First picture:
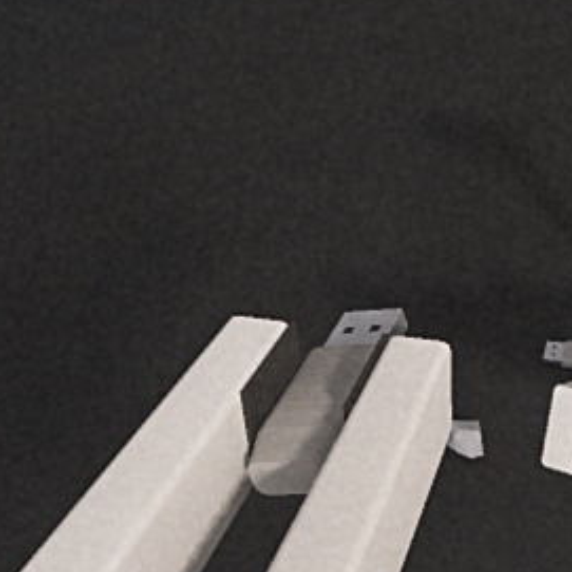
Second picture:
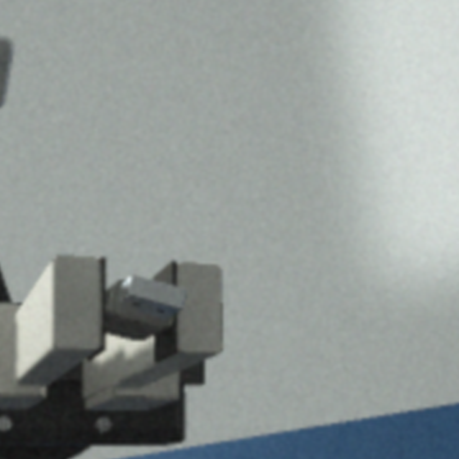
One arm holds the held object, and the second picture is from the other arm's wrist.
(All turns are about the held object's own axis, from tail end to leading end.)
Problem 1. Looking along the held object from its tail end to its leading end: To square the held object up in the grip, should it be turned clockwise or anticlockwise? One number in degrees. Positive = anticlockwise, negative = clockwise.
-13

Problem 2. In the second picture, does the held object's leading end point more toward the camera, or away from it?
toward

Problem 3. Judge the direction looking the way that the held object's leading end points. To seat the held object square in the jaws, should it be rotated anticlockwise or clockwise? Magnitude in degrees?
clockwise, 13°
